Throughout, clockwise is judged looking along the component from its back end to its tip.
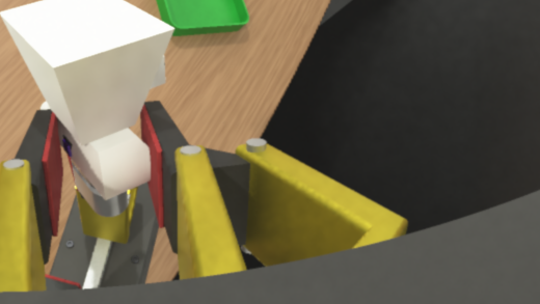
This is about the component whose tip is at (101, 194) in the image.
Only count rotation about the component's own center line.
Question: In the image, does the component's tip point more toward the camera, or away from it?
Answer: away
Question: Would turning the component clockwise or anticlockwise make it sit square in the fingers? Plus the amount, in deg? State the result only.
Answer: clockwise, 25 degrees
